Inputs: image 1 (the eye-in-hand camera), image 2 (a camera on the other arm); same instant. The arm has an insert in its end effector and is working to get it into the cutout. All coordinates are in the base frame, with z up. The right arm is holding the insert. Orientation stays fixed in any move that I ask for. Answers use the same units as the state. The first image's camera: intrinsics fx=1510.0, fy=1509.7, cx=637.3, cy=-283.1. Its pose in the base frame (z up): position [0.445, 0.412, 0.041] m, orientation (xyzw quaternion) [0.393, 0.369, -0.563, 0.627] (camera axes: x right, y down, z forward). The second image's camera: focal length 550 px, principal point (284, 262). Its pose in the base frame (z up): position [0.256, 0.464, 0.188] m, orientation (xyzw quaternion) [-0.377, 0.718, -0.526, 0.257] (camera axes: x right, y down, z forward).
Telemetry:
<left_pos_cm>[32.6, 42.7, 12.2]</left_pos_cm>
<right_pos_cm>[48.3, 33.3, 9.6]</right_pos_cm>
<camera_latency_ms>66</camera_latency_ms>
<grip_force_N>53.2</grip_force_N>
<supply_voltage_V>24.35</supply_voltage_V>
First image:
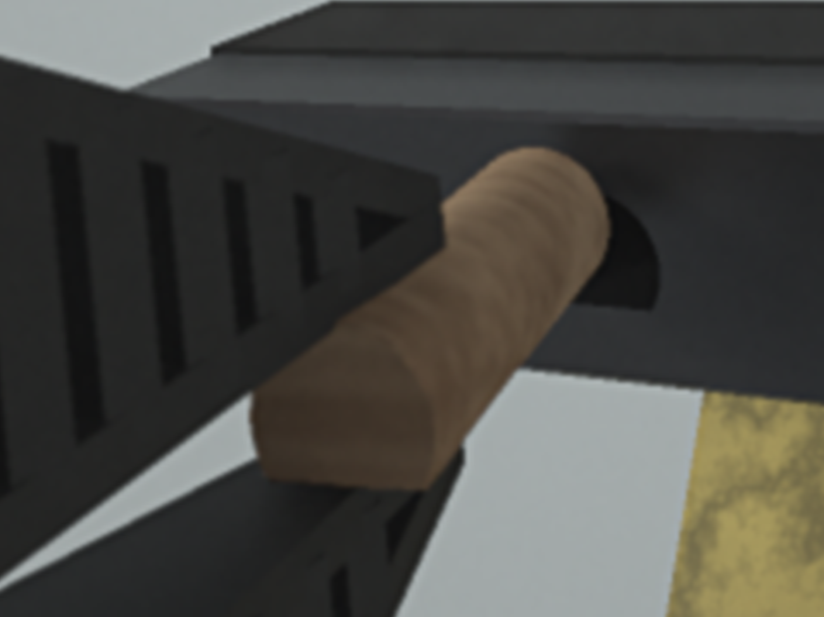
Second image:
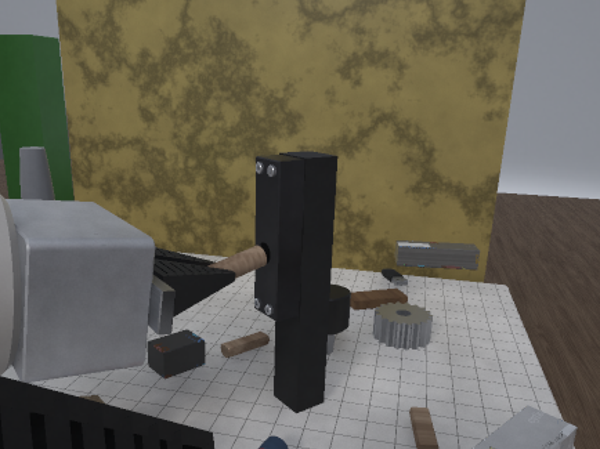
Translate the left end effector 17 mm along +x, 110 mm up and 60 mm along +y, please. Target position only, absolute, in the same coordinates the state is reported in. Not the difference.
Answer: [34.3, 48.7, 23.2]
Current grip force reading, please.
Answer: 53.2 N
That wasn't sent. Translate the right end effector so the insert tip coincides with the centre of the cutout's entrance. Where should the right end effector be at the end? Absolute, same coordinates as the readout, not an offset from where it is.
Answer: [48.9, 32.7, 9.5]
